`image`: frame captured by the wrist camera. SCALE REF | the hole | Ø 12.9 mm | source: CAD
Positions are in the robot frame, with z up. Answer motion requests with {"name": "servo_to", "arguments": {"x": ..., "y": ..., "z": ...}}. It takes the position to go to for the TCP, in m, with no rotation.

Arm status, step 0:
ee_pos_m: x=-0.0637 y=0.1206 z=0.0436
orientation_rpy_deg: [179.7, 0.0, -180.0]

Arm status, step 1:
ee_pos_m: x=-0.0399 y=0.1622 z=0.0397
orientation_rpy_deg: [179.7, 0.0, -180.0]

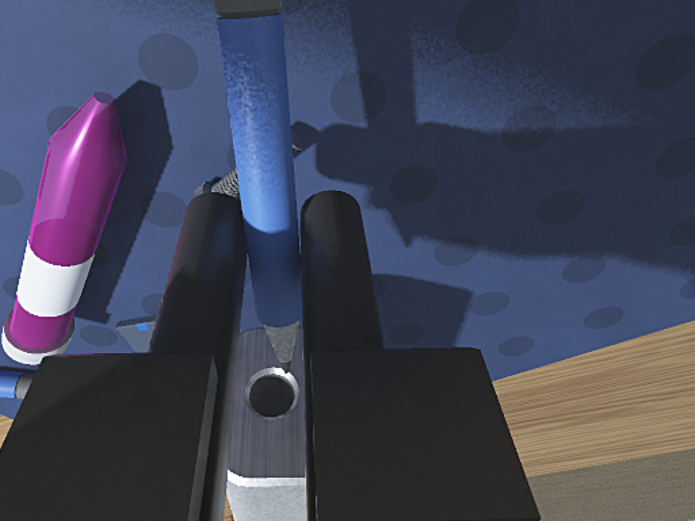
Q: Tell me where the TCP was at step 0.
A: x=-0.0637 y=0.1206 z=0.0436
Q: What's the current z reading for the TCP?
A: 0.0397
